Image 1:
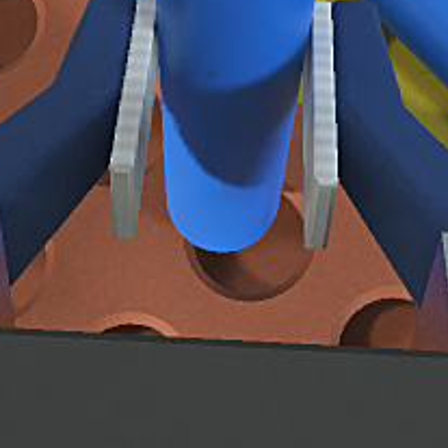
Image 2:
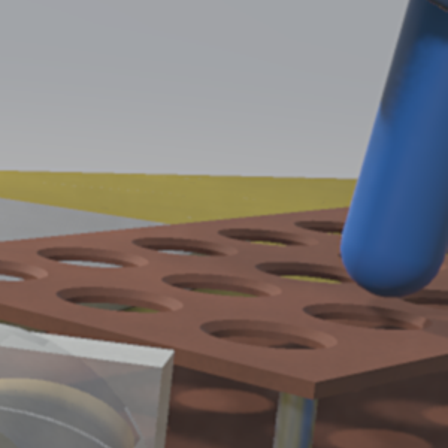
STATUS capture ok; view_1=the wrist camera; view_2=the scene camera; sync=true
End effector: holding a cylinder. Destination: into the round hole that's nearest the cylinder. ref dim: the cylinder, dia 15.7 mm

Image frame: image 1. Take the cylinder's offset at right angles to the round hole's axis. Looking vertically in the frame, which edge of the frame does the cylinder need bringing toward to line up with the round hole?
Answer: The bottom edge
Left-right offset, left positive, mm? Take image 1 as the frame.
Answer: 4 mm
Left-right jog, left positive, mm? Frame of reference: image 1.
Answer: -4 mm
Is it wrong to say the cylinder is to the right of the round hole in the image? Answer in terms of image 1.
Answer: Yes
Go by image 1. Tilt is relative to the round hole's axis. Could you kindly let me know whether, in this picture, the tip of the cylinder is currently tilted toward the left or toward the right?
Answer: The tip is tilted toward the left.
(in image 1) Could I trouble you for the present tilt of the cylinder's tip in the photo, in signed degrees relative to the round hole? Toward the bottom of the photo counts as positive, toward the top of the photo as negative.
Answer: +8.3°
